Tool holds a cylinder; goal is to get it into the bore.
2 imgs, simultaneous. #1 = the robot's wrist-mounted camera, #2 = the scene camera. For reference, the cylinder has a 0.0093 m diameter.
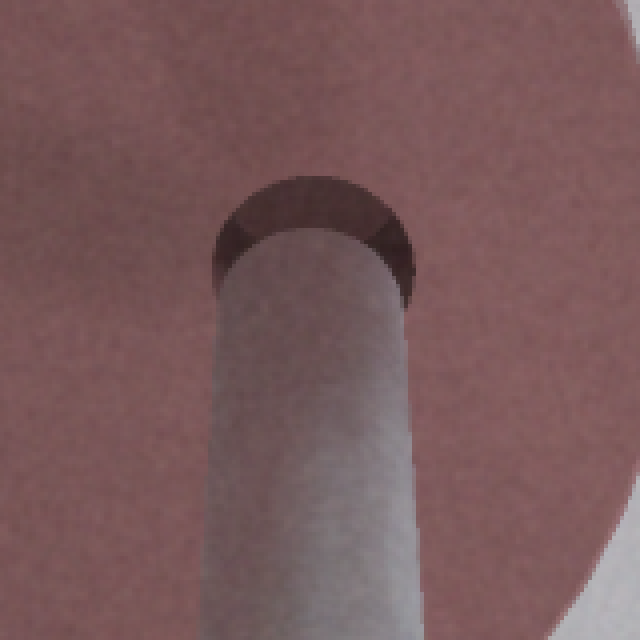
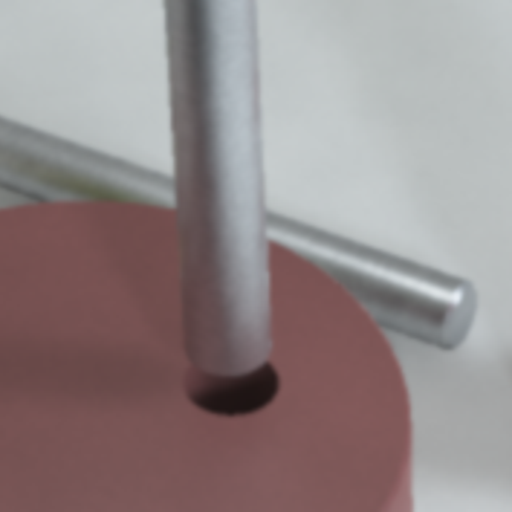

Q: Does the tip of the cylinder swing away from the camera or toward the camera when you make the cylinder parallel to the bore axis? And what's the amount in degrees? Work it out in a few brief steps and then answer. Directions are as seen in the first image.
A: If it were straight, the cylinder would be seen about 22° from end-on
It's seen about 22° from end-on
Its back end leans 22 - 22 = 0°
Final answer: 0°

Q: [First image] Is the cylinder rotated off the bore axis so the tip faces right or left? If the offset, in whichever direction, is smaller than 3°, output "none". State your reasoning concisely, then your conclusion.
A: Tip at (309, 310)
30 mm back along its center line: (310, 575)
If it were straight, that would be at (312, 579)
The difference has a component of 1.4 px left
At about 23.43 px/mm, that's 1.4 / 23.43 = 0.1 mm
Its back end leans asin(0.1 / 30) = 0° that way
Final answer: none
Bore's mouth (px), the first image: (313, 271)
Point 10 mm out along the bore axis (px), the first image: (314, 348)
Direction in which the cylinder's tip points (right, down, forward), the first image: [0.00, -0.41, 0.91]
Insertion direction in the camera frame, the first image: [0.00, -0.41, 0.91]
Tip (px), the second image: (227, 351)
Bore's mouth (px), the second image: (230, 382)
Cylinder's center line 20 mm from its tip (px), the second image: (220, 203)
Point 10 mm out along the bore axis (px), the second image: (227, 311)
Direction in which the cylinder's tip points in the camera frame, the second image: [0.10, 0.88, 0.47]
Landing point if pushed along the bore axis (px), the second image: (229, 384)
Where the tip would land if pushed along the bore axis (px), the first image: (309, 275)
